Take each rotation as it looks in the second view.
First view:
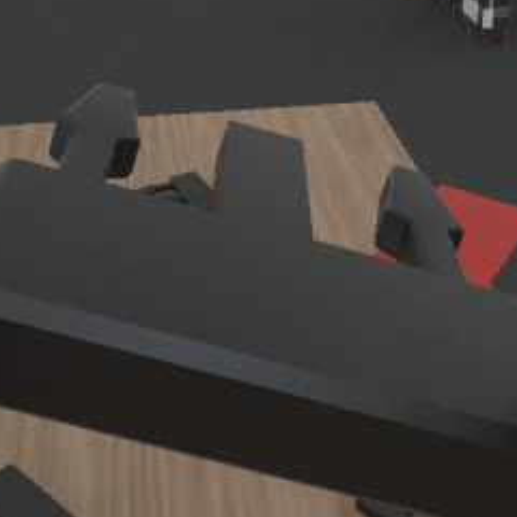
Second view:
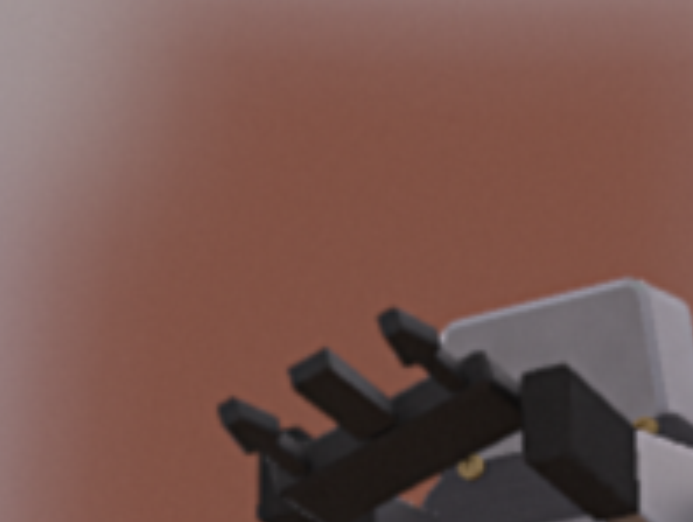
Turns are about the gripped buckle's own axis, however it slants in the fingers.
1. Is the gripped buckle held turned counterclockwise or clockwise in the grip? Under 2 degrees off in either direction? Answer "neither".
Counterclockwise
